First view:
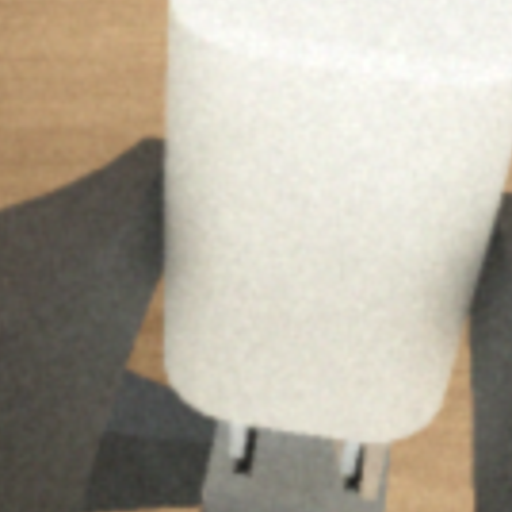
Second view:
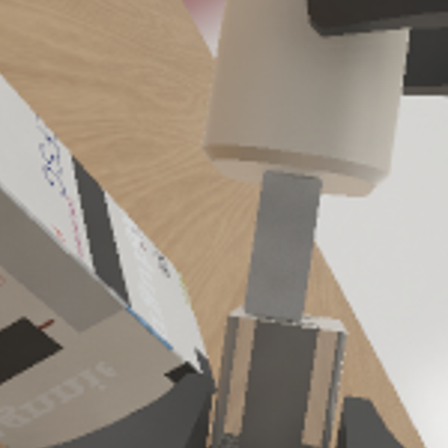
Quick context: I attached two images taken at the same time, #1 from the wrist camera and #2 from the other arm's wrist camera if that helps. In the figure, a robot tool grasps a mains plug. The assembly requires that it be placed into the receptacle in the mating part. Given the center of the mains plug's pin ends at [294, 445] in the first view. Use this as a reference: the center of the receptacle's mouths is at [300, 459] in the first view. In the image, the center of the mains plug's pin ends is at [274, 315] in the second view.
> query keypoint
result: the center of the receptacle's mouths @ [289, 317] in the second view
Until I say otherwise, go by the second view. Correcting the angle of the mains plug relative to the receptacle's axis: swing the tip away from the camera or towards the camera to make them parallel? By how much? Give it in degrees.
0°
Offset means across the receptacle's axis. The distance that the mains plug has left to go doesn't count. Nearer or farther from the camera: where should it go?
farther
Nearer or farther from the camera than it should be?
nearer
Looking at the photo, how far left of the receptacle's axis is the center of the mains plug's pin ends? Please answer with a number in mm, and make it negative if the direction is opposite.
+1.7
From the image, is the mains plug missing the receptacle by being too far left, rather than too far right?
Yes
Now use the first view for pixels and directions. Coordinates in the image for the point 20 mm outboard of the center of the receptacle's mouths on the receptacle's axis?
[317, 349]
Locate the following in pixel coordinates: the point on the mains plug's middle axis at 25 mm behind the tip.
[314, 302]
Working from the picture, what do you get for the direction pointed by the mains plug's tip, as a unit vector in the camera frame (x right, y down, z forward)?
[-0.13, 0.79, 0.60]
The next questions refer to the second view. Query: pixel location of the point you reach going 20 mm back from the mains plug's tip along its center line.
[300, 140]
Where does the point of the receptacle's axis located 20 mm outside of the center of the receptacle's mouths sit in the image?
[314, 145]
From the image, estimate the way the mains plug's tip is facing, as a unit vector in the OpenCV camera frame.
[-0.14, 0.99, 0.07]
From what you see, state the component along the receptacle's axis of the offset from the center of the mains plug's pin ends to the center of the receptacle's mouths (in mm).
0.1
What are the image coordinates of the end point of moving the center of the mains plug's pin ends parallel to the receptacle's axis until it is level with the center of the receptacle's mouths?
[274, 316]
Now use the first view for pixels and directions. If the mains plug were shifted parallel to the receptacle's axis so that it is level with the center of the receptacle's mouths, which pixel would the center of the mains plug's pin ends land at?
[294, 446]
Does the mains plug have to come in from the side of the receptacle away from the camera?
Yes
